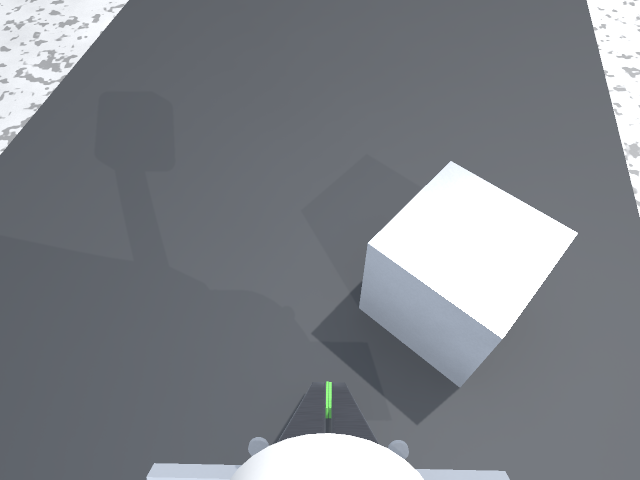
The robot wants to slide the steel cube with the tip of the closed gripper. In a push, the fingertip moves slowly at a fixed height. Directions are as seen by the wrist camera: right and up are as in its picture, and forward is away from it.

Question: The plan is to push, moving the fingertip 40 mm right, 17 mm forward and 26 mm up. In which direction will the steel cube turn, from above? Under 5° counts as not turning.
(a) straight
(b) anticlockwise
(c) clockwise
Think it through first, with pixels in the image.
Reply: The push goes from (328, 386) to (421, 312).
In the image, it goes mostly right.
The center of mass is at (455, 275). Projected to the push's height, it's at (444, 297).
The push's line passes through the center of mass.
Pushing right, through the center of mass, slides it with almost no turn.
Answer: a
